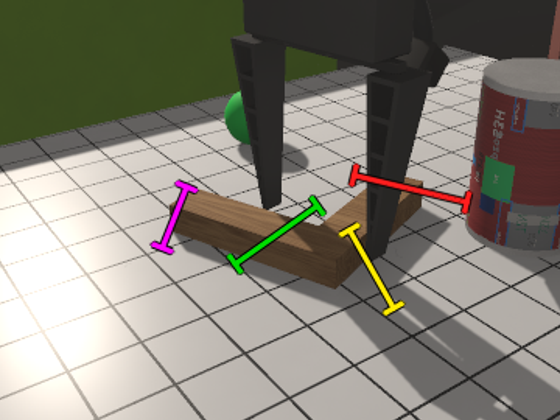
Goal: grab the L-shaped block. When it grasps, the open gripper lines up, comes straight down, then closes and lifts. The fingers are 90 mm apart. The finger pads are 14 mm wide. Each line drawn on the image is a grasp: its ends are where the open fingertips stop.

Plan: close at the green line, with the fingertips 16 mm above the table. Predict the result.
It's held firmly, and lifts cleanly.
